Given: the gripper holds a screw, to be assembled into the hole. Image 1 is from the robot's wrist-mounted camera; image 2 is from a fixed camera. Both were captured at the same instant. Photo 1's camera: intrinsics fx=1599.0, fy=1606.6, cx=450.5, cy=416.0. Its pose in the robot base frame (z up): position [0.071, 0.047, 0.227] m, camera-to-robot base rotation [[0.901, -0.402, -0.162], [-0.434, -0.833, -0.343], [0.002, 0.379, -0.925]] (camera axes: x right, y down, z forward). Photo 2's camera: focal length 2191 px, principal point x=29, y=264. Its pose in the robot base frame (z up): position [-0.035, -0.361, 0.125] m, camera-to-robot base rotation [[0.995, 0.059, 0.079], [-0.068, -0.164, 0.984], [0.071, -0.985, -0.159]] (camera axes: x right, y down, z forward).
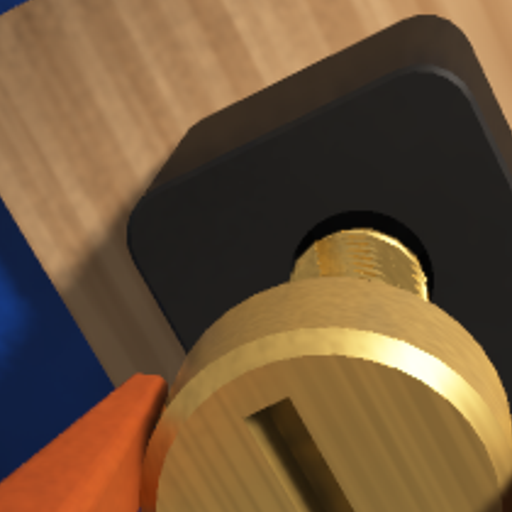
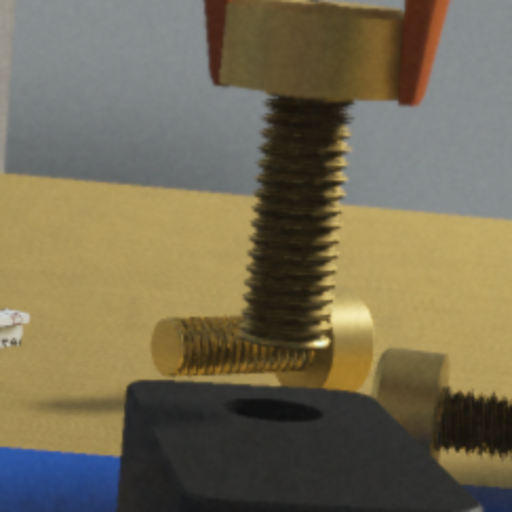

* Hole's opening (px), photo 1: x=361, y=280
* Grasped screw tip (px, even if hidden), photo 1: x=358, y=295
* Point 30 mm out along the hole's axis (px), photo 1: x=347, y=369
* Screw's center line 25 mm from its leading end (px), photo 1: x=348, y=372
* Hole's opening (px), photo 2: x=272, y=409
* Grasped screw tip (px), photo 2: x=283, y=341
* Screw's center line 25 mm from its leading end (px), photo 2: x=298, y=196
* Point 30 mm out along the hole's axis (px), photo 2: x=288, y=236
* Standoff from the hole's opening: 12 mm
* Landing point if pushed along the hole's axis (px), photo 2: x=277, y=407
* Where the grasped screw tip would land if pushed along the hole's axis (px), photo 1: x=363, y=264
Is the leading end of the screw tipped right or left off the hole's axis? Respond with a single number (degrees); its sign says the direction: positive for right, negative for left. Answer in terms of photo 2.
-0.8
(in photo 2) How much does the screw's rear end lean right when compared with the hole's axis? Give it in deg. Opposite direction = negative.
0.8
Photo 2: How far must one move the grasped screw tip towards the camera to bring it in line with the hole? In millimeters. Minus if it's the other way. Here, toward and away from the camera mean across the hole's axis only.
2
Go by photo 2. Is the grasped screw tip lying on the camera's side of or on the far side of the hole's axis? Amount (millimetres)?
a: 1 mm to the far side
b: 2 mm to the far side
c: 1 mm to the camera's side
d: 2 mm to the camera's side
b
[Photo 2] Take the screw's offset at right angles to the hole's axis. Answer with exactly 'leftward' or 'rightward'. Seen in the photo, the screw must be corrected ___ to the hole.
leftward
